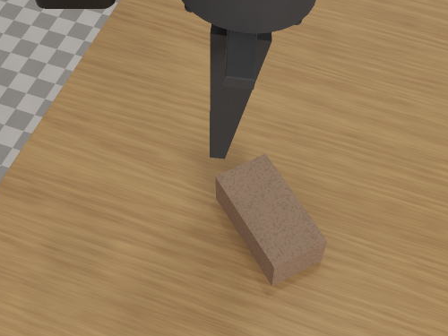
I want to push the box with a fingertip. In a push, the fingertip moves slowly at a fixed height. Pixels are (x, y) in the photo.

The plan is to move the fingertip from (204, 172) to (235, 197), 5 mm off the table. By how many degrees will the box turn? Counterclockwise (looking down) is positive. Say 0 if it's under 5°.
0
